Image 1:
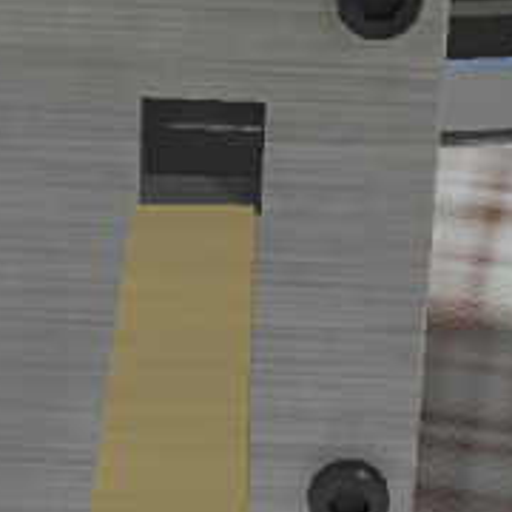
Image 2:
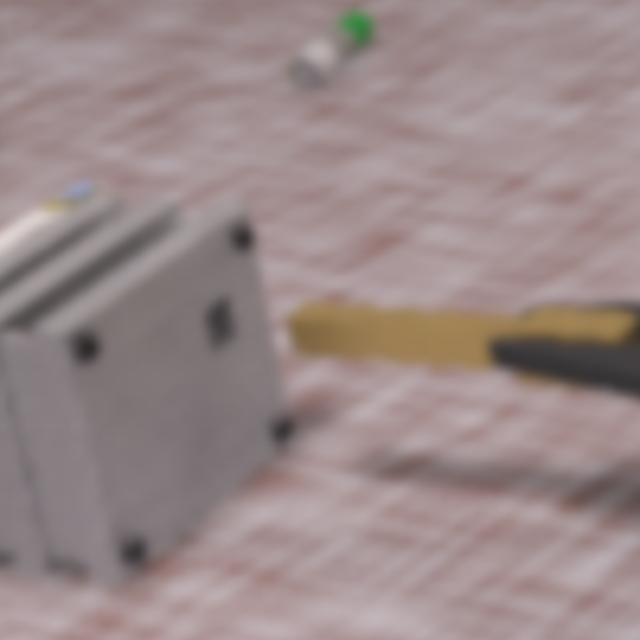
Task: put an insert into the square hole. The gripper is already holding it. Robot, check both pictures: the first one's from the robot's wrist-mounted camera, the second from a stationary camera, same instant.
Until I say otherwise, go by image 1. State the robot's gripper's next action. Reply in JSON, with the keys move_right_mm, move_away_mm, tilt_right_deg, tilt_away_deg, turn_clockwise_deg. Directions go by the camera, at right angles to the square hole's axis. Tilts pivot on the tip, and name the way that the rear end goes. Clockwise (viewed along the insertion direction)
{"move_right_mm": 0.0, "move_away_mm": 0.5, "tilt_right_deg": 0, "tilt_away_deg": 0, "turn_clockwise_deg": 2}
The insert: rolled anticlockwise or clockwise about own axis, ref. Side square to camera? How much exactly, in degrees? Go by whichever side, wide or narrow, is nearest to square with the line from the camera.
anticlockwise, 4.0°
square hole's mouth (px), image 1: (201, 156)
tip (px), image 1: (193, 257)
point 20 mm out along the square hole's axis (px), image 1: (192, 271)
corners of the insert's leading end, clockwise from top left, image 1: (132, 202), (254, 204), (252, 312), (133, 310)
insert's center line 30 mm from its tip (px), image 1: (175, 482)
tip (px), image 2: (298, 327)
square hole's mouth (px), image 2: (220, 324)
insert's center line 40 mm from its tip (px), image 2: (469, 341)
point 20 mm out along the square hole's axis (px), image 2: (303, 330)
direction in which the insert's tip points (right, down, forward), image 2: [-0.94, -0.11, 0.32]
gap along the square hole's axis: 18.9 mm
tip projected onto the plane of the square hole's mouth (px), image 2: (219, 321)
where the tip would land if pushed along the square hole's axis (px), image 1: (201, 150)
